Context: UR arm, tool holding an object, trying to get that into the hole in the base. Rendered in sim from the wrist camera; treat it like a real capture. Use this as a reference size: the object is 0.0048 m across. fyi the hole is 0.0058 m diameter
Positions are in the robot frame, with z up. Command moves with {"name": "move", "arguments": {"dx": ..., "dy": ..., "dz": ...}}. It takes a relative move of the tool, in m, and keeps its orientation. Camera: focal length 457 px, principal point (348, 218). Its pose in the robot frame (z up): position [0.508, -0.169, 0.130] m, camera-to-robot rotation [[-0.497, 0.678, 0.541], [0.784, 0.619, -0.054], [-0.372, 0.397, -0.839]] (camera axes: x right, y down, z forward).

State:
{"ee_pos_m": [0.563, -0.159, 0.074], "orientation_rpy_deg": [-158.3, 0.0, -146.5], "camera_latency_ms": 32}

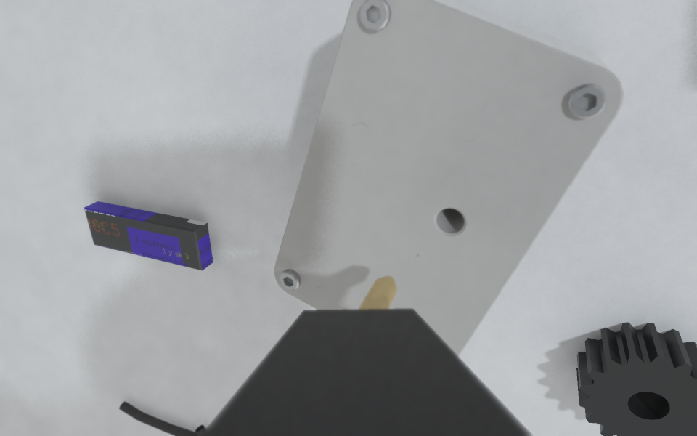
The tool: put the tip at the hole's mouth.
{"name": "move", "arguments": {"dx": -0.013, "dy": 0.003, "dz": -0.012}}
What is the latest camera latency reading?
32 ms
